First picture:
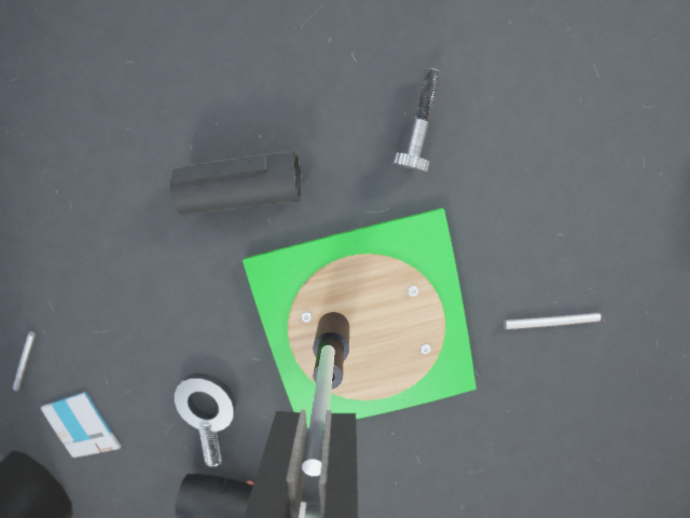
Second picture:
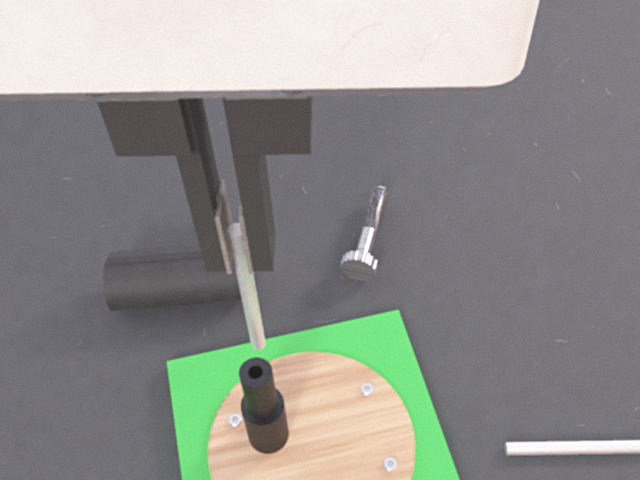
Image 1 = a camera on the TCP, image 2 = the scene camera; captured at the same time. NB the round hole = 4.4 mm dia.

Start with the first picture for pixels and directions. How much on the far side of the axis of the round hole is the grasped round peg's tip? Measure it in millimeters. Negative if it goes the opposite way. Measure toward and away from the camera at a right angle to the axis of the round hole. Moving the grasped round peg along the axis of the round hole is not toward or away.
-9.3
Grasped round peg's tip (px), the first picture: (328, 351)
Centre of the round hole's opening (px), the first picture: (327, 376)
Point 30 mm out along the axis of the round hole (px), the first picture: (321, 431)
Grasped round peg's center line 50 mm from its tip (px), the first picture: (315, 452)
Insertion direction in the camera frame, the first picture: [0.00, -0.19, 0.98]
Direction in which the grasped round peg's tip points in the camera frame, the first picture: [0.00, -0.19, 0.98]
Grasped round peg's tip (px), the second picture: (258, 343)
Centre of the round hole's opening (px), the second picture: (255, 372)
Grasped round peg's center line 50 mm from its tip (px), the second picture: (238, 242)
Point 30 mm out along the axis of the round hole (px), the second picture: (244, 317)
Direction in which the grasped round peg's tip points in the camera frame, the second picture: [0.03, 0.60, 0.80]
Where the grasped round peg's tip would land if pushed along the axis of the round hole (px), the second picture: (258, 343)
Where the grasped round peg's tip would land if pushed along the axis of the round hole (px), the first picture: (328, 351)
